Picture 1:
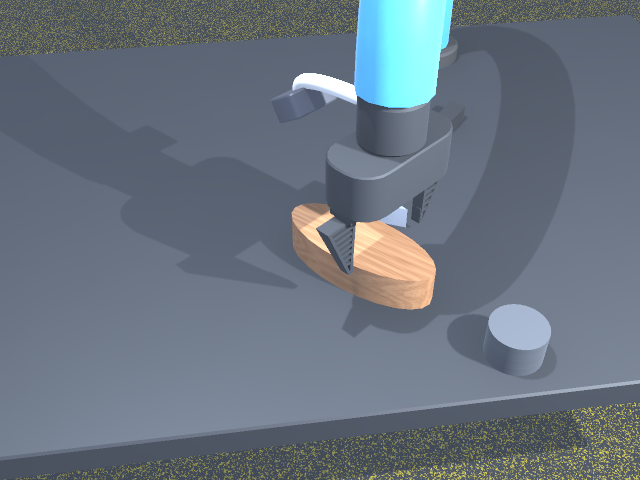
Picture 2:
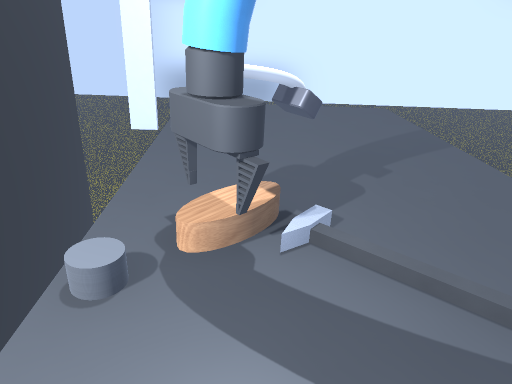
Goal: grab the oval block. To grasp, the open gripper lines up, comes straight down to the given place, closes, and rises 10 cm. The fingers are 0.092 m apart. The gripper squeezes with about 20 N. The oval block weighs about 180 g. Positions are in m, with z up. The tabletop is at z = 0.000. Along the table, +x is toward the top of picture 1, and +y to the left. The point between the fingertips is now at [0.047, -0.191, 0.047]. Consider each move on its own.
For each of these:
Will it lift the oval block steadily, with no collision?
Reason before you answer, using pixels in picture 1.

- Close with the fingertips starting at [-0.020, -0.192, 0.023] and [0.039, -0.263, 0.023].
Open fingertips: [388, 316] and [460, 269]
Their height above the table: 0.023 m
Way in: clear.
The fingers overlap it by 0.014 m from their tips.
They meet a corner or a slope.
That's too steep for friction to hold.
Answer: No

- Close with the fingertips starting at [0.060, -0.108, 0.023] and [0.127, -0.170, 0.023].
Open fingertips: [293, 255] and [356, 210]
Their height above the table: 0.023 m
Way in: clear.
The fingers overlap it by 0.014 m from their tips.
Width at the pads: 0.058 m
Once gripped, the pads press on it about 15° from head-on.
Weight: about 180 g
Center of mass: [360, 254], 0.042 m horizontally from the middle of where it's gripped
The pads can hold that.
Answer: Yes

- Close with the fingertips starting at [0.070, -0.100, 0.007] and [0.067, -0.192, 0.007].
Open fingertips: [285, 260] and [380, 262]
Their height above the table: 0.007 m
Way in: a finger hits the oval block at [383, 235].
Answer: No

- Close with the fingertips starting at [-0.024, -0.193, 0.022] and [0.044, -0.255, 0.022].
Open fingertips: [389, 321] and [451, 267]
Their height above the table: 0.022 m
Way in: clear.
The fingers overlap it by 0.015 m from their tips.
They meet a corner or a slope.
That's too steep for friction to hold.
Answer: No

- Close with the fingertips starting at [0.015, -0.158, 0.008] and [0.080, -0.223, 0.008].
Open fingertips: [347, 300] and [411, 252]
Their height above the table: 0.008 m
Way in: clear.
The fingers overlap it by 0.029 m from their tips.
Width at the pads: 0.064 m
Once gripped, the pads press on it about 5° from head-on.
Weight: about 180 g
Center of mass: [360, 254], 0.027 m horizontally from the middle of where it's gripped
The pads can hold that.
Answer: Yes

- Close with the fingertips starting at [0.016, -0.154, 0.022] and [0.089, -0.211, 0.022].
Open fingertips: [343, 287] and [399, 234]
Their height above the table: 0.022 m
Way in: clear.
The fingers overlap it by 0.014 m from their tips.
Width at the pads: 0.066 m
Once gripped, the pads press on it head-on.
Weight: about 180 g
Center of mass: [360, 254], 0.017 m horizontally from the middle of where it's gripped
The pads can hold that.
Answer: Yes
